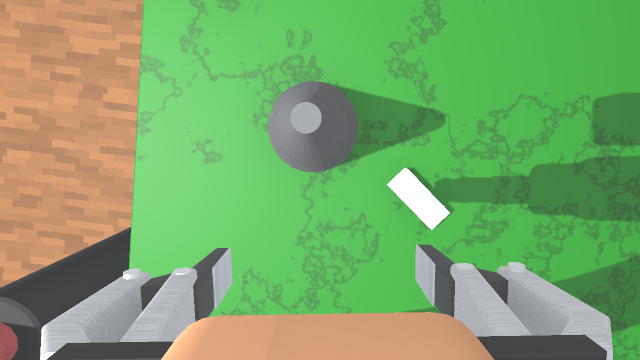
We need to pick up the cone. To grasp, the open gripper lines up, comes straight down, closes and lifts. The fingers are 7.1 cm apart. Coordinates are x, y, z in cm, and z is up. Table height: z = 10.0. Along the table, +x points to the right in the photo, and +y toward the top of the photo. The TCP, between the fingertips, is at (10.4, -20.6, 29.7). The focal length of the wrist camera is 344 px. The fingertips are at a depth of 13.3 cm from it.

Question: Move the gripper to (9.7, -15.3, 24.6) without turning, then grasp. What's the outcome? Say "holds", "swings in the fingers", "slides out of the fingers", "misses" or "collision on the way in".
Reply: holds

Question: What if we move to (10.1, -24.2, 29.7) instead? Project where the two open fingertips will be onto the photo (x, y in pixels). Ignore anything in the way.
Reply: (227, 352) and (405, 349)

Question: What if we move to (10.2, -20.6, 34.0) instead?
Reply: (181, 326) and (454, 322)

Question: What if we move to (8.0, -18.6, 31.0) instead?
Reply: (149, 223) and (358, 220)
